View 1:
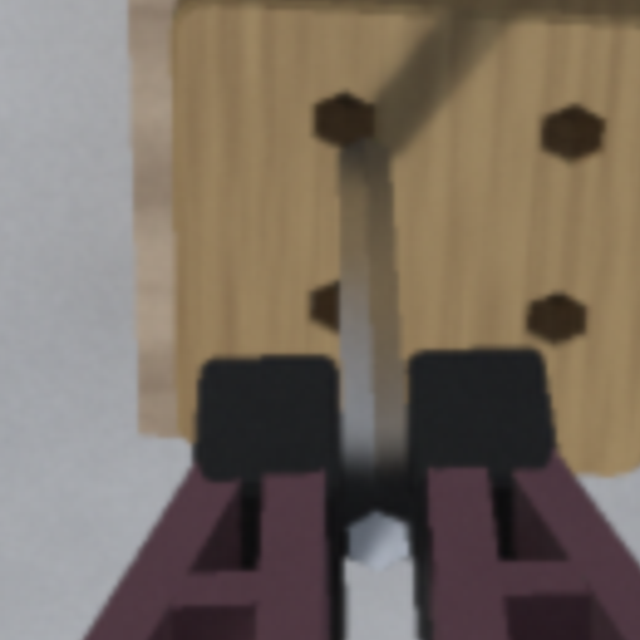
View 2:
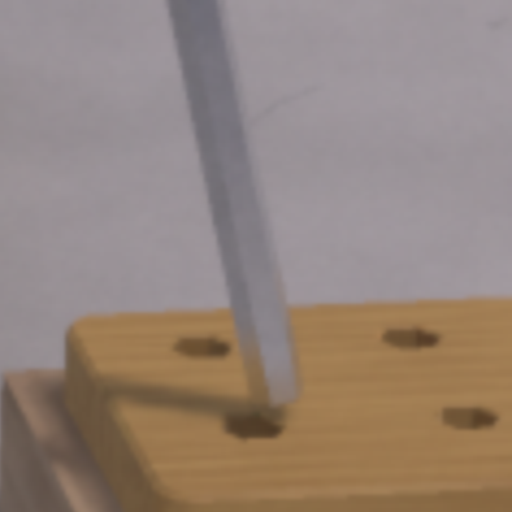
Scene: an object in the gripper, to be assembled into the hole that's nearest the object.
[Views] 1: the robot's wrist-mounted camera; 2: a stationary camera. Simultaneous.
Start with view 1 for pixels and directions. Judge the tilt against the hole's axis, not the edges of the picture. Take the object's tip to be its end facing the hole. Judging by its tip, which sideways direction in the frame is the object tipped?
Left
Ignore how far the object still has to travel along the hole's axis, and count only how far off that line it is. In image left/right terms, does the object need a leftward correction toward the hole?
Yes
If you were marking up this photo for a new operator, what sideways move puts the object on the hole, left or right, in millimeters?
Left, 1.6 mm
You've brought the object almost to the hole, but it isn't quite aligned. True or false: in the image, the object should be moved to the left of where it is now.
True
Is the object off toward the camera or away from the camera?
away from the camera
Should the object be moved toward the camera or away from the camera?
toward the camera
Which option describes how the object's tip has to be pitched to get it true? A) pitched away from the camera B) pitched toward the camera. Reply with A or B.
B
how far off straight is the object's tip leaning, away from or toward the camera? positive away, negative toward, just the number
+14°
